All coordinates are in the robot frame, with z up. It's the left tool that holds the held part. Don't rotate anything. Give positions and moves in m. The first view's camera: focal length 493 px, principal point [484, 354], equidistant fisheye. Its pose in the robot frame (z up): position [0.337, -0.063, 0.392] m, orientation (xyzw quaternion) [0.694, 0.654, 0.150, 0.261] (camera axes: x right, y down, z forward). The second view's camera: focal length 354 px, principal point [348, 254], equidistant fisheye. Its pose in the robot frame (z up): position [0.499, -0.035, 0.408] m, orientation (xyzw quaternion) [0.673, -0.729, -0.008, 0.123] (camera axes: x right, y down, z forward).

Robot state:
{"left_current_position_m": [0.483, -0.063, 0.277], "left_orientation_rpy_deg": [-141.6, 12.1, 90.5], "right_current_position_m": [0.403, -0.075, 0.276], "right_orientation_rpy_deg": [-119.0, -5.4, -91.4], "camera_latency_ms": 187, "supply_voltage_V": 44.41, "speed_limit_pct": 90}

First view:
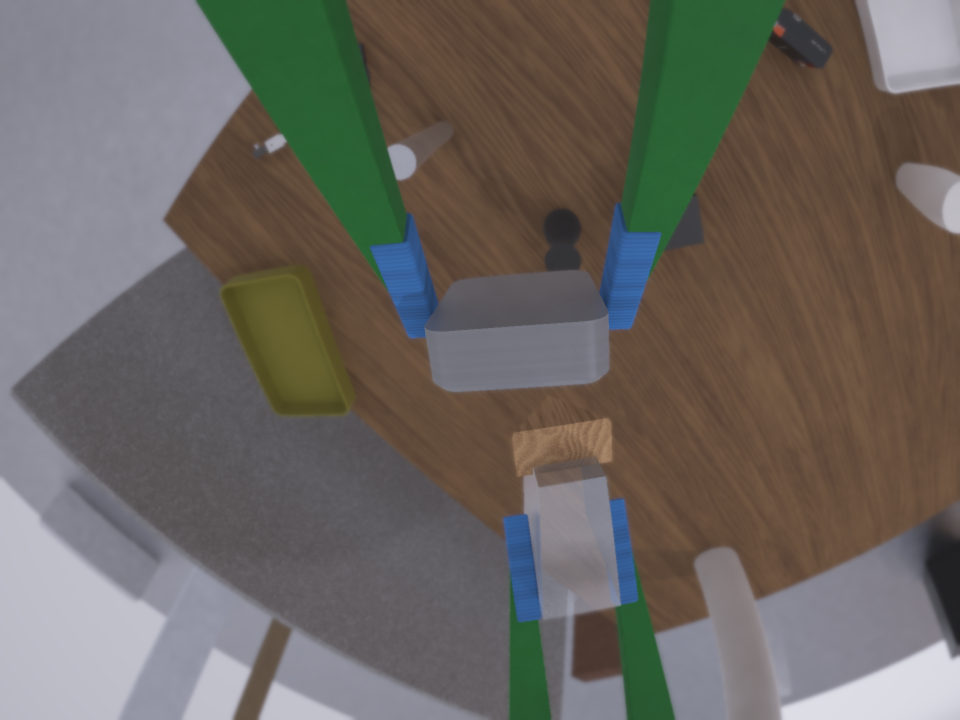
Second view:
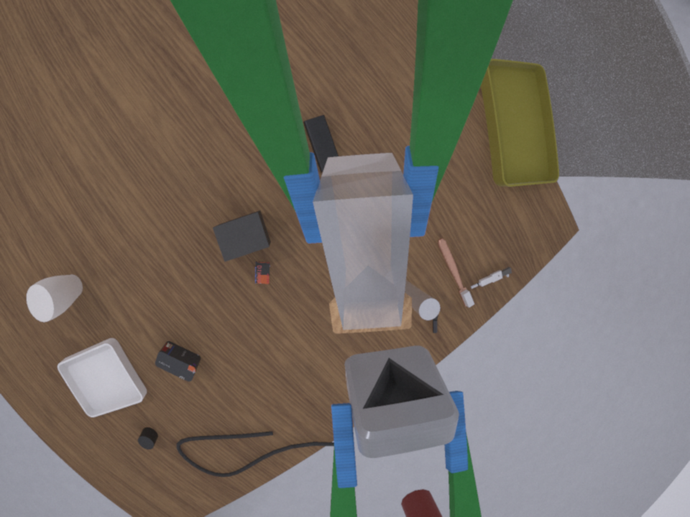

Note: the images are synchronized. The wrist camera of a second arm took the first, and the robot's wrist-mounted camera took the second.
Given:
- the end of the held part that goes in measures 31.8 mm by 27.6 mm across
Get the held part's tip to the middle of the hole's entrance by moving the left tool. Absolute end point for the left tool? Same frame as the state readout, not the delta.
[0.452, -0.072, 0.286]
